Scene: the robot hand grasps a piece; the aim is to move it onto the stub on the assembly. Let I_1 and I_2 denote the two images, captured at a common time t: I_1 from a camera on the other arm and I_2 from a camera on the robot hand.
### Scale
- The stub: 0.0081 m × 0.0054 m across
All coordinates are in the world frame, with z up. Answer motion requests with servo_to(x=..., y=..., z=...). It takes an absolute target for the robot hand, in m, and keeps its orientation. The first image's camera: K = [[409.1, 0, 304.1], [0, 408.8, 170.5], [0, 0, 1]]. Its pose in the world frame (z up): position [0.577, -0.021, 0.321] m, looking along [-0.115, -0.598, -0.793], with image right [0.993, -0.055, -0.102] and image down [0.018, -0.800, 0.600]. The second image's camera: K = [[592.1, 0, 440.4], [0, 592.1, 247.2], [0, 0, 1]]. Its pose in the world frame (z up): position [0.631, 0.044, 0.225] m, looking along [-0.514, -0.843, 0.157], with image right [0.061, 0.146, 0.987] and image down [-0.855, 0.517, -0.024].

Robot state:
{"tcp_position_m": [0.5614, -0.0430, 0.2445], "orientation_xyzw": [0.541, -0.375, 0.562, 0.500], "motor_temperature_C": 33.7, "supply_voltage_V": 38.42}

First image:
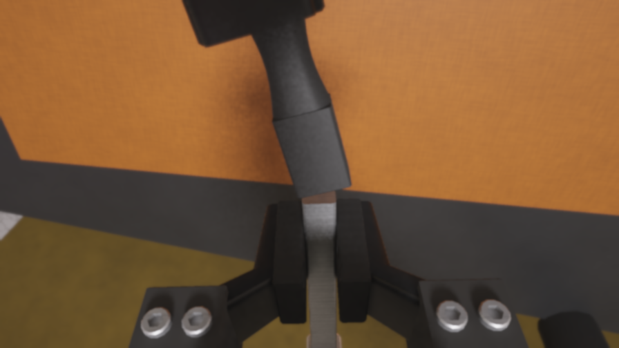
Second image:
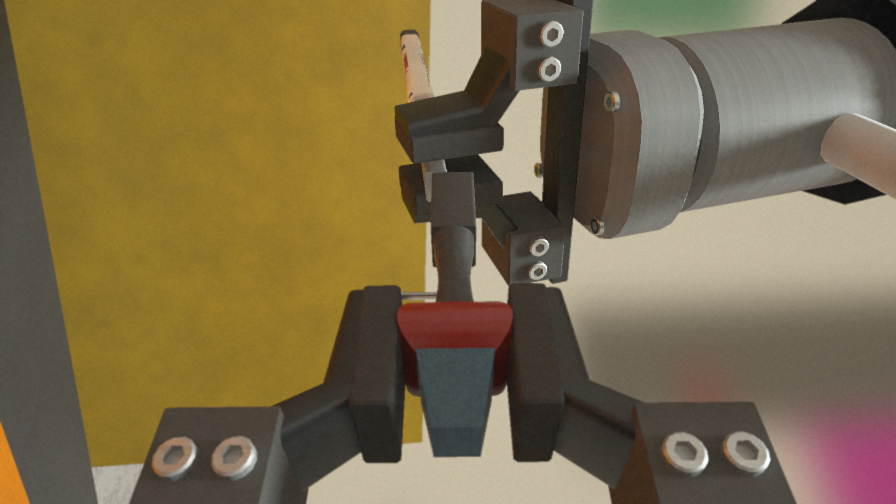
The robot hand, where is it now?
[0.5614, -0.0430, 0.2445]

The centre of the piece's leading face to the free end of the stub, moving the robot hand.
servo_to(x=0.5598, y=-0.0496, z=0.2417)
